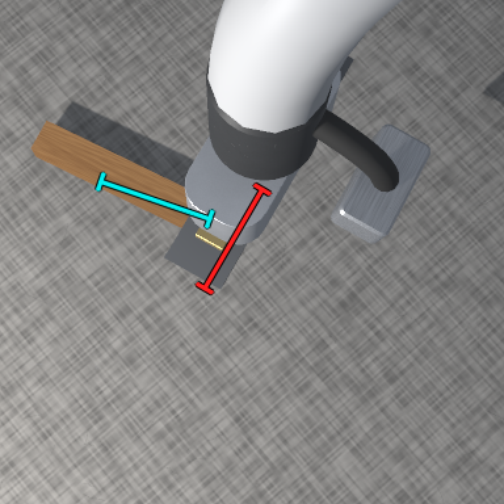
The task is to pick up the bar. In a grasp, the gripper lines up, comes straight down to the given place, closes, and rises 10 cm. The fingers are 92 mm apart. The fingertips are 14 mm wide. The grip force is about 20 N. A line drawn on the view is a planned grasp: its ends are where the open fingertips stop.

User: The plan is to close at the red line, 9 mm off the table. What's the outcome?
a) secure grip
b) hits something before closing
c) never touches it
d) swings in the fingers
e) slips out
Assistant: c
